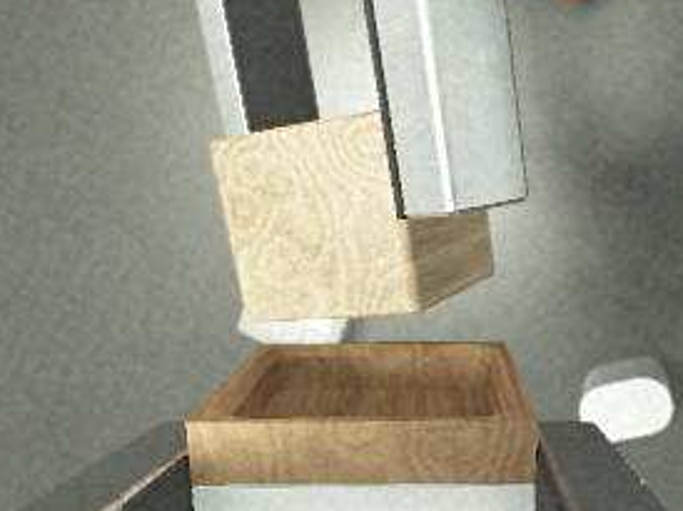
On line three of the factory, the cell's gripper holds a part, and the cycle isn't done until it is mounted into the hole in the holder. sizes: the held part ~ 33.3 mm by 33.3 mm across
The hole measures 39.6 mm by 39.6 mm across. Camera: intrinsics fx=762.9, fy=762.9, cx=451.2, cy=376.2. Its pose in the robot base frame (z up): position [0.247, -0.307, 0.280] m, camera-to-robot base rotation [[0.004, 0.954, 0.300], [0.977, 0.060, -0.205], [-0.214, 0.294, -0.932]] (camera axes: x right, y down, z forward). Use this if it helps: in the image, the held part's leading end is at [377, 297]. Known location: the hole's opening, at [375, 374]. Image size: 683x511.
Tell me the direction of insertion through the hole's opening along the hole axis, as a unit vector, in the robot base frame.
[1.00, 0.00, 0.03]
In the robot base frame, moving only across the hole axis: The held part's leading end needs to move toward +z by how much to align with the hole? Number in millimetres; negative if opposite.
13.6
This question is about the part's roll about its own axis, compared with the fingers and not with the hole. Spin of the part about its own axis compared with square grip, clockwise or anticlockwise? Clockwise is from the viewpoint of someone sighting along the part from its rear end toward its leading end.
anticlockwise
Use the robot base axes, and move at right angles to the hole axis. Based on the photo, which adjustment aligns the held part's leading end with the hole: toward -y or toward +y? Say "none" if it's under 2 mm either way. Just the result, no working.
+y
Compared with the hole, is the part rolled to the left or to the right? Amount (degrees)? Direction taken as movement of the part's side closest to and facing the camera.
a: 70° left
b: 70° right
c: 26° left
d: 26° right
c
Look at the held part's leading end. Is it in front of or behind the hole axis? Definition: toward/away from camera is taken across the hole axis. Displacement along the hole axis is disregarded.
behind
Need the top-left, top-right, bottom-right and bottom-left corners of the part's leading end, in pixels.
[247, 323], [349, 285], [495, 274], [416, 314]
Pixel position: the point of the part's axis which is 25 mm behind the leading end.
[353, 151]
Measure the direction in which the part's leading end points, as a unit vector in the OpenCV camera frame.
[0.14, 0.95, 0.27]
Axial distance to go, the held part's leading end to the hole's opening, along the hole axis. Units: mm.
10.2 mm
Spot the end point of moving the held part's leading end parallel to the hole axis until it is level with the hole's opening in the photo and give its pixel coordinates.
[379, 353]
